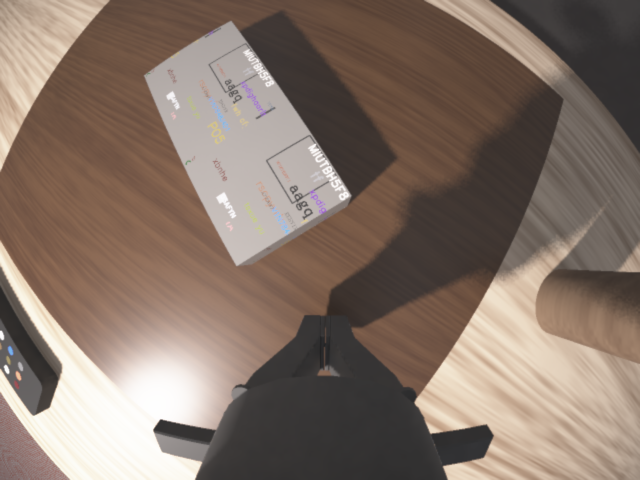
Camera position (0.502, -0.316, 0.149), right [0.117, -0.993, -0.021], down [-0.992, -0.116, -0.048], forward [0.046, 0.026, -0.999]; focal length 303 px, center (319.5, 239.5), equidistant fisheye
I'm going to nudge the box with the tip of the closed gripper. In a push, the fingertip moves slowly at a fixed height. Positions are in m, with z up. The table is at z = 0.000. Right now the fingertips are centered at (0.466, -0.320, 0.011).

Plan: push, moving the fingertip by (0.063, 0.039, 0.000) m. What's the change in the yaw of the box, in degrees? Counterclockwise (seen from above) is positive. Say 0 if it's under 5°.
0

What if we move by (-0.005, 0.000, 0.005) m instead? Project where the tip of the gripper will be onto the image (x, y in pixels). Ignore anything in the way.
(323, 344)

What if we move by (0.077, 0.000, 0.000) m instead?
(344, 167)

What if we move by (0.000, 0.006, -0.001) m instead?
(311, 329)
